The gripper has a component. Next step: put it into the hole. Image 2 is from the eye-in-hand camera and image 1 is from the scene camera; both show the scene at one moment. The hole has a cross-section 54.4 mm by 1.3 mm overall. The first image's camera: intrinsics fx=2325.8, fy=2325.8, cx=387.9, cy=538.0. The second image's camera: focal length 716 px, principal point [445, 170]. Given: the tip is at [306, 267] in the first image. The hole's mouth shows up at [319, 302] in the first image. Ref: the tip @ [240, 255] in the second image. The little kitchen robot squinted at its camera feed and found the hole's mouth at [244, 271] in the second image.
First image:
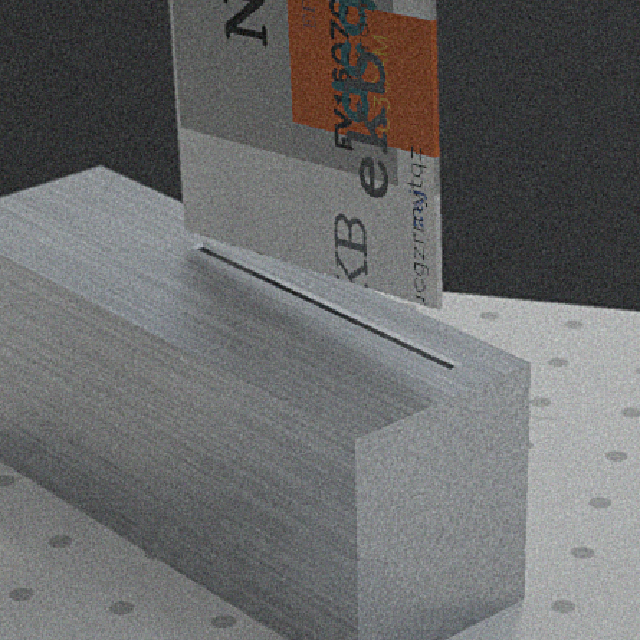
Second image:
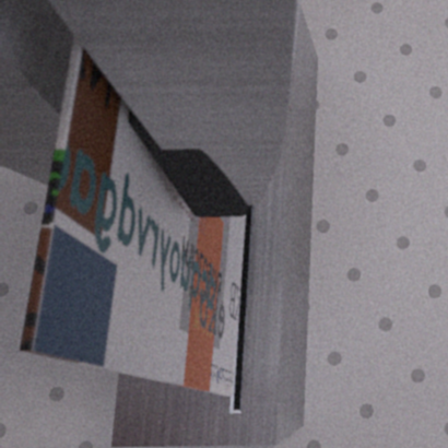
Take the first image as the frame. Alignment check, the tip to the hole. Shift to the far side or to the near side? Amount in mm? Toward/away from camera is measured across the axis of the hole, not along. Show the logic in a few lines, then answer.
The first image: tip at [306, 267], hole at [319, 302]
The second image: tip at [240, 255], hole at [244, 271]
Let g be the gap along the axis, d the offset away from the first image's camera, and s the offset to the right in the first image
s ≈ -1.7 mm
In the first image it looks 4.8 mm out along the axis: 0.91 g + 0.42 d = 4.8
In the second image it looks -2.5 mm across the axis (down is positive): -0.96 d + 0.27 s = -2.5
Solving: g = 4.3 mm, d = 2.1 mm
So: Near side, 2.1 mm

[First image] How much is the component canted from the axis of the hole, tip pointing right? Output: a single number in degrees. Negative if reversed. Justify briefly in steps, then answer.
Tip at [306, 267]
30 mm back along its center line: [296, 55]
If it were straight, that would be at [301, 61]
The difference has a component of 4.3 px left
At about 7.45 px/mm, that's 4.3 / 7.45 = 0.6 mm
Its tail end leans asin(0.6 / 30) = 1° that way, so its tip points right
So: 1

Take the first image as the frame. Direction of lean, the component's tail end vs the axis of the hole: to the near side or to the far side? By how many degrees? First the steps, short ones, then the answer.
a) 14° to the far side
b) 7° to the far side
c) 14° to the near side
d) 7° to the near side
Tip at [306, 267]
30 mm back along its center line: [296, 55]
If it were straight, that would be at [301, 61]
The difference has a component of 8.4 px to the far side
At about 2.49 px/mm, that's 8.4 / 2.49 = 3.4 mm
Its tail end leans asin(3.4 / 30) = 7° that way, so its tip points to the near side
So: b

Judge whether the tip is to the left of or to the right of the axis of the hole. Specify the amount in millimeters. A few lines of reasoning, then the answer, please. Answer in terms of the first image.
Tip at [306, 267], hole at [319, 302]
Gap along the axis ≈ 4.3 mm
Pushed straight in, it lands at [307, 296]
Its miss has a component of 12.1 px left
Scale that way ≈ 7.1 px/mm
Offset = 12.1 / 7.1 = 1.7 mm
So: Left, 1.7 mm

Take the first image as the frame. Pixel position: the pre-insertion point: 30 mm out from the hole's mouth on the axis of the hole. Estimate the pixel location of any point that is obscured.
[314, 98]

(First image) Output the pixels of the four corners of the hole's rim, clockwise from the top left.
[199, 248], [206, 245], [452, 361], [445, 364]

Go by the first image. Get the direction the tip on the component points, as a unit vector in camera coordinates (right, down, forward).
[0.03, 0.91, 0.41]

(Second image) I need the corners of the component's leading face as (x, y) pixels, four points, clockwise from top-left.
[247, 136], [251, 137], [233, 388], [228, 388]

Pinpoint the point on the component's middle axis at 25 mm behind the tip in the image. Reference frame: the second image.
[215, 221]

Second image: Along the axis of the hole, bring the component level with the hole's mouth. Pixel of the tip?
[245, 258]
